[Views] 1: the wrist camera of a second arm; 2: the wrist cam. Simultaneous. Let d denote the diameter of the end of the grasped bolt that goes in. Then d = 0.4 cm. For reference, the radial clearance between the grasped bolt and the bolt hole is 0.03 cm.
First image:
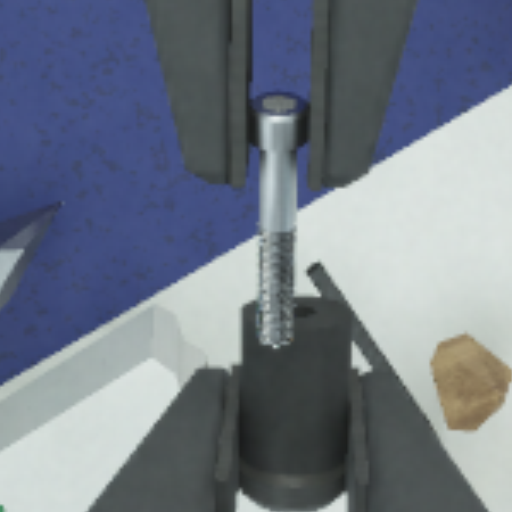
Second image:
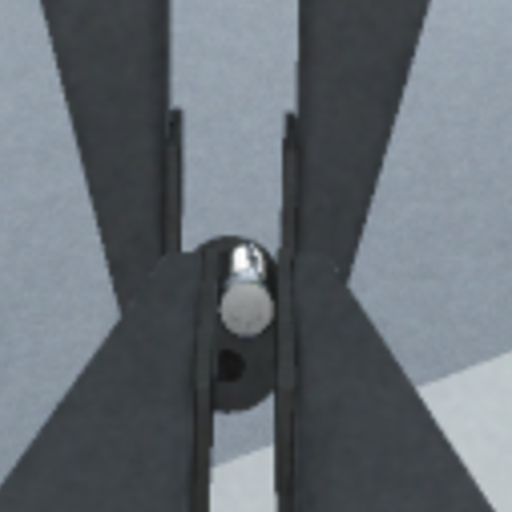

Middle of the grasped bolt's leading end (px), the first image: (276, 336)
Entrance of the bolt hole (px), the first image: (296, 311)
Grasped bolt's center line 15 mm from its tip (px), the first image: (277, 219)
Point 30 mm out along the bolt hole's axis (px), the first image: (303, 60)
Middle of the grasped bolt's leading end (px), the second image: (246, 262)
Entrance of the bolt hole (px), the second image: (226, 366)
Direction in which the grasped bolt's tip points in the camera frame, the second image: [-0.01, -0.06, 1.00]
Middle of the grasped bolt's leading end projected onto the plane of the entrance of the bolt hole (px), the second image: (246, 254)
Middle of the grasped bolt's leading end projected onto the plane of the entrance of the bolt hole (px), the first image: (275, 354)
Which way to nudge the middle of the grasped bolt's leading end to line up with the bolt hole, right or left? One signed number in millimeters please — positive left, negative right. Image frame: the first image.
-2
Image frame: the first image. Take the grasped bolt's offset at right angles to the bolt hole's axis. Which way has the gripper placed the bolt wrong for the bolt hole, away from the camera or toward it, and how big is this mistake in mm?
Toward the camera, 15 mm.
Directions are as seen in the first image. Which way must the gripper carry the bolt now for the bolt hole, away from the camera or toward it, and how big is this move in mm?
Away from the camera, 15 mm.
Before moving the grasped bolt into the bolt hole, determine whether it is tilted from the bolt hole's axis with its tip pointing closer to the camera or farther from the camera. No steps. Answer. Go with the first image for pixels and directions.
Farther
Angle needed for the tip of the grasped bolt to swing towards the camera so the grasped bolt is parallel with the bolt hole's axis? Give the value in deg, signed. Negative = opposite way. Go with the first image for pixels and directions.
17.4
